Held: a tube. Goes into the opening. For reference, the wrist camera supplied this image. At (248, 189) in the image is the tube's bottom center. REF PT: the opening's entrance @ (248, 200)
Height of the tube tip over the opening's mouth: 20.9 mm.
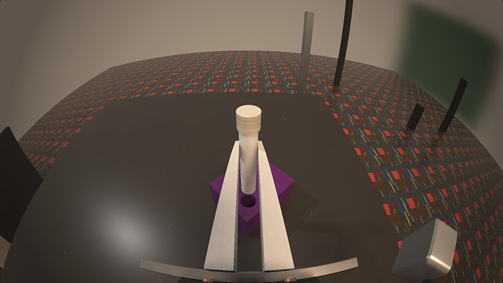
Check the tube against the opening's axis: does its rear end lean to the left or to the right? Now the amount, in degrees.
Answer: Right, 0.1 degrees

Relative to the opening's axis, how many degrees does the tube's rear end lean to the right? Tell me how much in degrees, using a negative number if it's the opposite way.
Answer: +0.1

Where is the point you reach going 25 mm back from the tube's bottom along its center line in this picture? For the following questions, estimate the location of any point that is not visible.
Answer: (248, 171)

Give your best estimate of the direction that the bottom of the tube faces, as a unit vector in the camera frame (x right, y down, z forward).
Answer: [-0.01, 0.77, 0.64]

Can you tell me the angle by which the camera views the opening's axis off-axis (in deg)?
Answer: 32.0 degrees

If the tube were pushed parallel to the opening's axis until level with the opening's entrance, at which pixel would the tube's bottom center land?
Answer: (248, 200)
